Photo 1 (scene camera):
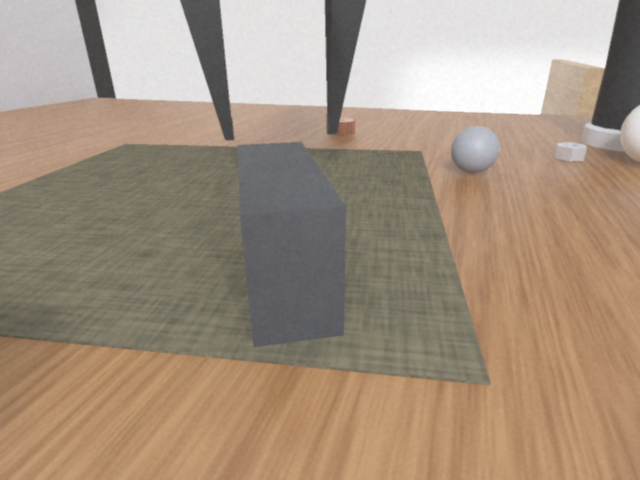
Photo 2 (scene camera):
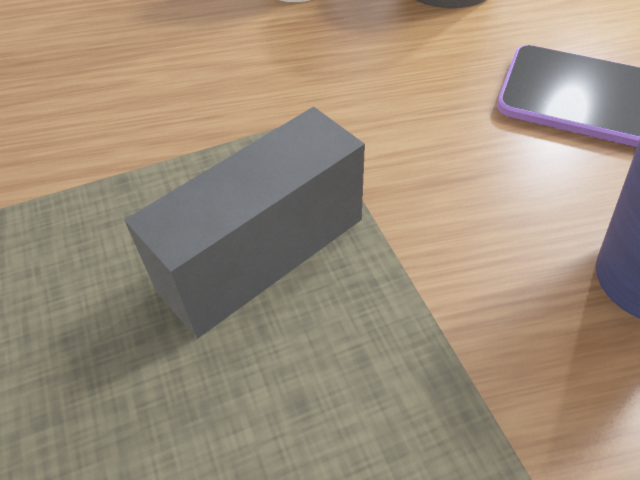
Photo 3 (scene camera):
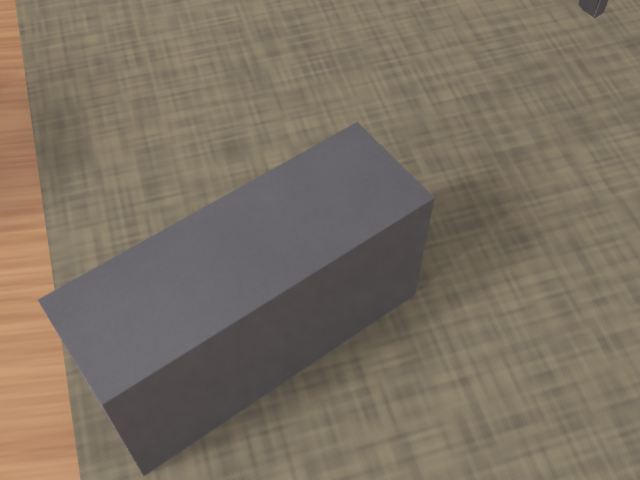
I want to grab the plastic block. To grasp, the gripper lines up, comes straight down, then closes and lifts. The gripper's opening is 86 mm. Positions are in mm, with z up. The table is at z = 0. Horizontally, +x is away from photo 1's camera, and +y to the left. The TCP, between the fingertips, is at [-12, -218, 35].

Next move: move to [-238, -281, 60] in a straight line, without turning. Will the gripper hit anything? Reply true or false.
true
